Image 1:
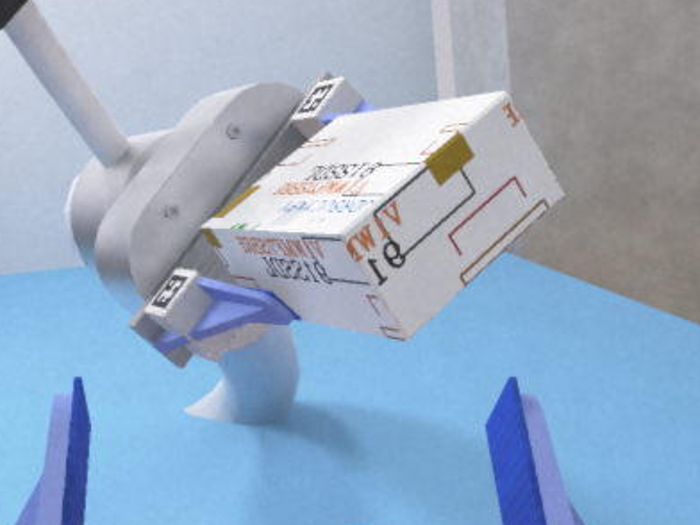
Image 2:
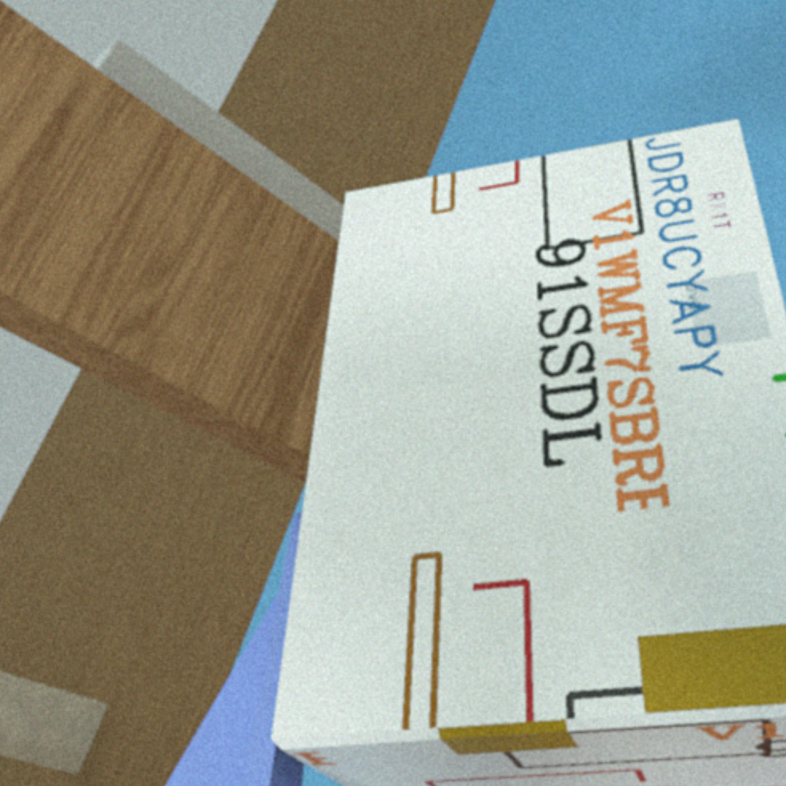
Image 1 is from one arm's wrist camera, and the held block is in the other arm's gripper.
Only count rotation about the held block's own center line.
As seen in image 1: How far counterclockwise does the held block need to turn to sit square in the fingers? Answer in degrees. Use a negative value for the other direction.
14
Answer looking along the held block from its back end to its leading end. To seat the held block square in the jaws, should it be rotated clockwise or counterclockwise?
clockwise
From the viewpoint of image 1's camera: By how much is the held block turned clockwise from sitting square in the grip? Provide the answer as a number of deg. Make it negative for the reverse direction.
14
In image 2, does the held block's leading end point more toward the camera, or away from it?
away
